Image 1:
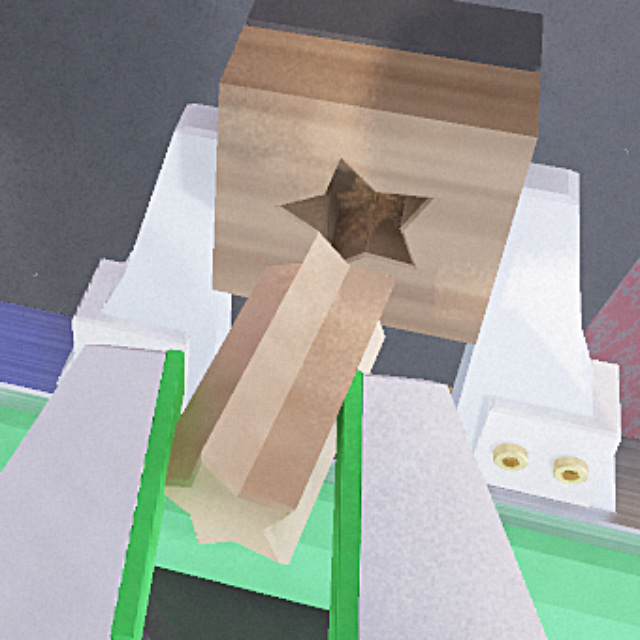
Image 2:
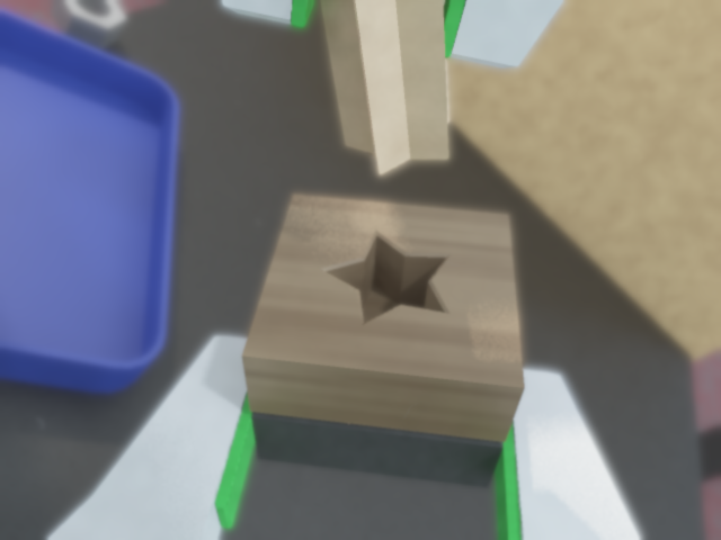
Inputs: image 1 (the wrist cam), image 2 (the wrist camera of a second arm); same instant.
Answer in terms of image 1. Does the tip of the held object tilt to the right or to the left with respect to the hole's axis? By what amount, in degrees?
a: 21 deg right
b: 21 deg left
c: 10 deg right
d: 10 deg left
c
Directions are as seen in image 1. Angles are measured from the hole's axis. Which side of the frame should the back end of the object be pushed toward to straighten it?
Right
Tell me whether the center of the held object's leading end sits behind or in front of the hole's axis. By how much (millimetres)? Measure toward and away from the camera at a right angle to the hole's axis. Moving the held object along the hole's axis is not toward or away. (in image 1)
5.9 mm in front
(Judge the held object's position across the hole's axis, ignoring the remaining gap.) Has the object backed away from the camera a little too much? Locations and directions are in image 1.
No
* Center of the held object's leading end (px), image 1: x=335, y=286
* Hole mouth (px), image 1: x=356, y=222
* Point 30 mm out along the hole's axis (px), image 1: x=303, y=450
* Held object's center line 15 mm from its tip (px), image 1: x=276, y=405
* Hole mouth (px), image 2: x=391, y=276
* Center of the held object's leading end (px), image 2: x=402, y=145
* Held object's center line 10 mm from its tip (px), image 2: x=394, y=64
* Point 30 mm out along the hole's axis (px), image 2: x=413, y=47
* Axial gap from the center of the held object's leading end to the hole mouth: 15.6 mm
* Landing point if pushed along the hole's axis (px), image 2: x=393, y=245
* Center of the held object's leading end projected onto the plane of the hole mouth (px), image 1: x=360, y=180
